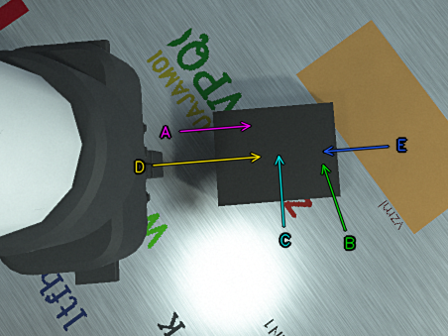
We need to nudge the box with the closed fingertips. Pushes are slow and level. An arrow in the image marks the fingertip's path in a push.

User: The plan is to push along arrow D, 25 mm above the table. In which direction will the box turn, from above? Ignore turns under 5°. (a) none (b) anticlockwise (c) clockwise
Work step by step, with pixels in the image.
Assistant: The push goes from (153, 165) to (259, 156).
In the image, it goes mostly right.
The center of mass is at (278, 154).
The push's line passes through the center of mass.
Pushing right, through the center of mass, slides it with almost no turn.
Answer: a
